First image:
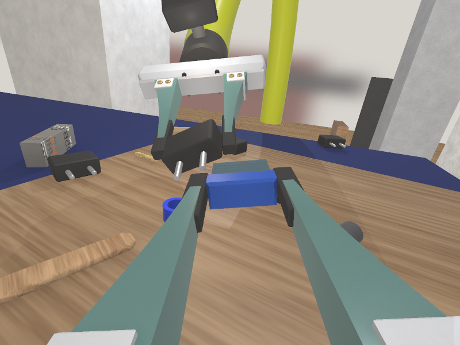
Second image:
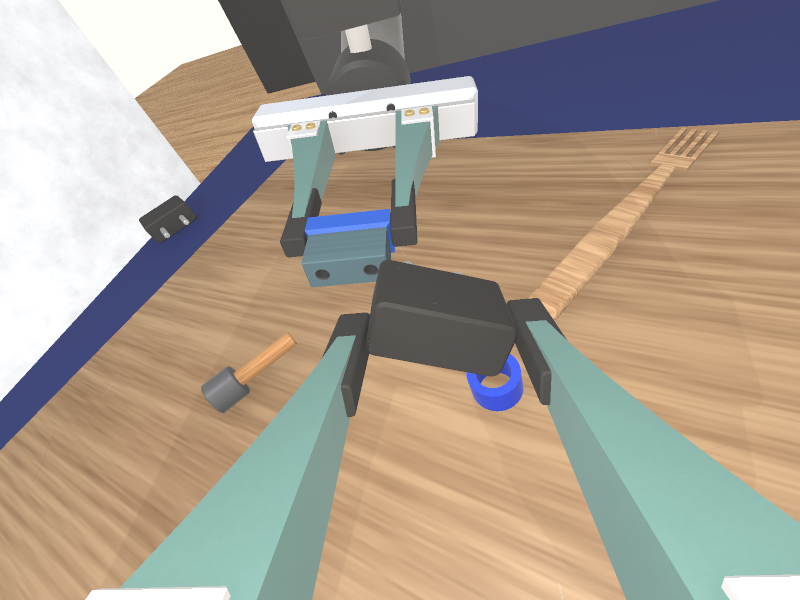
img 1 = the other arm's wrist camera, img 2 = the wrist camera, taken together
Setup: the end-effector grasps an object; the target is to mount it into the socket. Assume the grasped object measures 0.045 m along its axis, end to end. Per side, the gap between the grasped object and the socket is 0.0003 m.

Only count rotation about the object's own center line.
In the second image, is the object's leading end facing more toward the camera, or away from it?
Away
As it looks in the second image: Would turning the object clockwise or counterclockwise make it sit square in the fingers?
Counterclockwise
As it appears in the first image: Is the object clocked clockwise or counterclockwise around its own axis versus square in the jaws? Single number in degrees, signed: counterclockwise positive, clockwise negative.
19
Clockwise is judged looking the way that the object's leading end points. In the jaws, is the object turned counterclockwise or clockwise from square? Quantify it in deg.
19° clockwise
